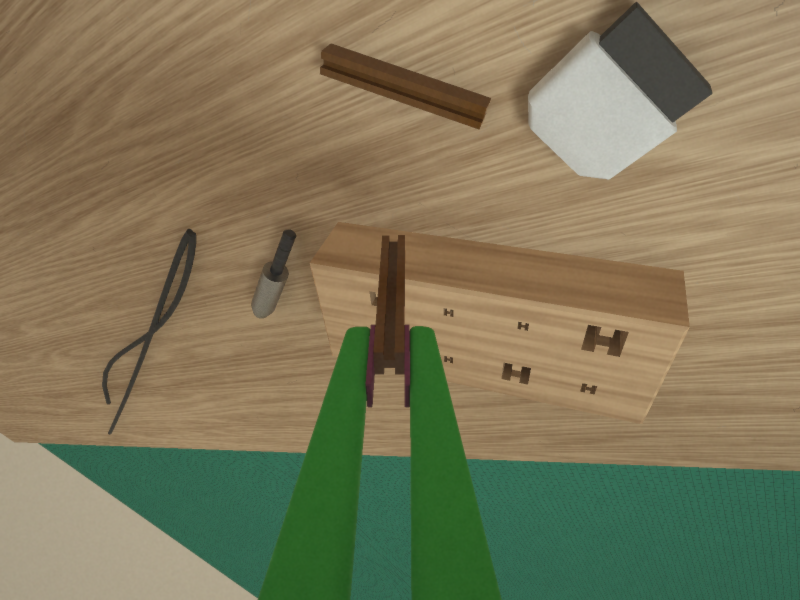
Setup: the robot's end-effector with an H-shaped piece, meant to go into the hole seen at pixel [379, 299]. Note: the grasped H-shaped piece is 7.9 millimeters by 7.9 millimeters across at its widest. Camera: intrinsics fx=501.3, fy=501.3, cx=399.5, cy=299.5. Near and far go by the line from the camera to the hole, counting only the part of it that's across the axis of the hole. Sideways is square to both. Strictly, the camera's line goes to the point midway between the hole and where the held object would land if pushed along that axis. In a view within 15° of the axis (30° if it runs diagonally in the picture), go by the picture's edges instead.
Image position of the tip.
[393, 245]
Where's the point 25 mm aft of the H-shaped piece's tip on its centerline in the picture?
[392, 287]
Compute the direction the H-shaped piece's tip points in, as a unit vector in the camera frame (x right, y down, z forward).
[0.01, -0.61, 0.79]
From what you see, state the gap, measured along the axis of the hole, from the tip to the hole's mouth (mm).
6.2
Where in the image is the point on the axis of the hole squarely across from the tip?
[374, 310]
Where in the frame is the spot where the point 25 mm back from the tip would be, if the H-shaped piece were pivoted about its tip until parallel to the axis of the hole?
[368, 292]
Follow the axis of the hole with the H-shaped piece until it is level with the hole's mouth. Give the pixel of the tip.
[399, 234]
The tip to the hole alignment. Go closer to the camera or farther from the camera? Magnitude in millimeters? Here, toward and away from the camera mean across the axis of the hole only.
36.3 mm farther
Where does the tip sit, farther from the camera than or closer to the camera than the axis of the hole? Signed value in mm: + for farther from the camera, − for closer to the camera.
-36.3
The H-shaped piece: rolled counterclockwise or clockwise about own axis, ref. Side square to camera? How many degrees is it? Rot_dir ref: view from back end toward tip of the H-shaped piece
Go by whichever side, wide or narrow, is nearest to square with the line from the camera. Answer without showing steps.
3 degrees counterclockwise
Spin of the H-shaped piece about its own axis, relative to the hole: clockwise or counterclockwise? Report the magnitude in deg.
2 degrees clockwise
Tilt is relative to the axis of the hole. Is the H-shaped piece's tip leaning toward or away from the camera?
It's leaning away from the camera.
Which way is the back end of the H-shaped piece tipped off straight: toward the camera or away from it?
The back end is tipped toward the camera.
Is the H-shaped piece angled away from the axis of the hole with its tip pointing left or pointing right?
left
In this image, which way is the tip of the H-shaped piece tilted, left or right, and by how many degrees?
Left, 13 degrees
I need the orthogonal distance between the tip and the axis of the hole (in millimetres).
36.6
